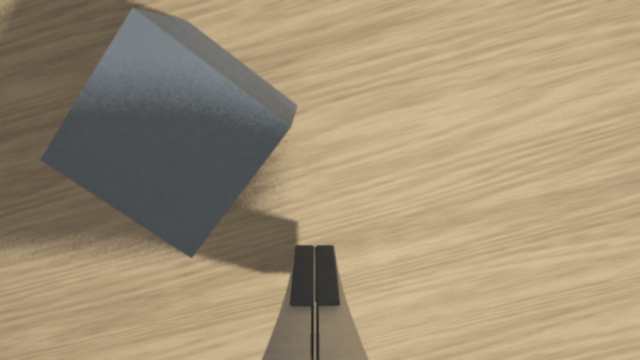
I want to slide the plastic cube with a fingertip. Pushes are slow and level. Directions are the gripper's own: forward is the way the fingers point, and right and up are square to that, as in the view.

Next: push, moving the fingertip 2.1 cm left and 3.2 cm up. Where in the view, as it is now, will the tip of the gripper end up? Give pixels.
(233, 161)

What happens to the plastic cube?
It slides along with almost no turn.
